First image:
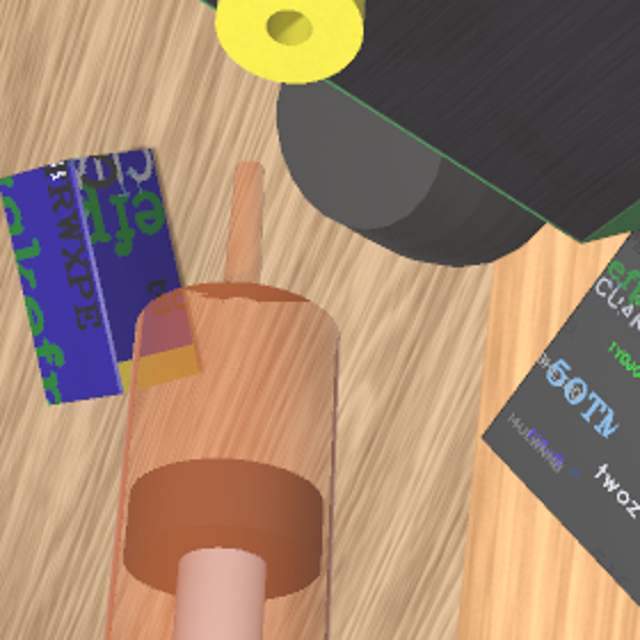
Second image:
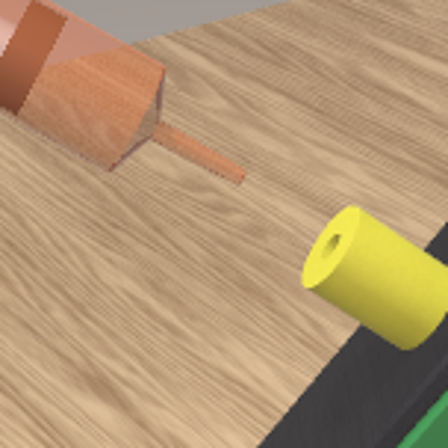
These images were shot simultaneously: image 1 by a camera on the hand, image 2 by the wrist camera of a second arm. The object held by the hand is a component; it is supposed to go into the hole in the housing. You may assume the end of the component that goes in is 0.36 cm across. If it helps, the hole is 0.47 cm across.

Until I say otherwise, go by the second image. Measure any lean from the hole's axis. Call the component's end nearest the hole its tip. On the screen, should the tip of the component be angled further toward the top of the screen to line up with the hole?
No
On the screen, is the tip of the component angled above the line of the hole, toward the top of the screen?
Yes
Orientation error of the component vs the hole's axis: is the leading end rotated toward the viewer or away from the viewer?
Toward
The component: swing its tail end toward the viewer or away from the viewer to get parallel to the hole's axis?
Toward
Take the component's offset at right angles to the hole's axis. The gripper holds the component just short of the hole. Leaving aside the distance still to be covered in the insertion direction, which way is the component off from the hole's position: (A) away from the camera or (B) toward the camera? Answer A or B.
A
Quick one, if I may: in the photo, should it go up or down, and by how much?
Down, 1.3 mm
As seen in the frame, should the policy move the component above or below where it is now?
Below
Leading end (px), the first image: (250, 169)
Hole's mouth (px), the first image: (289, 27)
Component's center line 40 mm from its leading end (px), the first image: (223, 550)
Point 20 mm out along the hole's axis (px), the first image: (274, 166)
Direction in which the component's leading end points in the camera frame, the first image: [0.00, -0.86, 0.51]
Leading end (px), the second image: (242, 178)
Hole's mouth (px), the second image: (330, 246)
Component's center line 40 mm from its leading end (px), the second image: (15, 52)
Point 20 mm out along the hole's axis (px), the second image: (228, 179)
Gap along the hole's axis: 17.0 mm
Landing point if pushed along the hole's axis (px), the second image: (327, 234)
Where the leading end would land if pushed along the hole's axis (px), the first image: (263, 53)
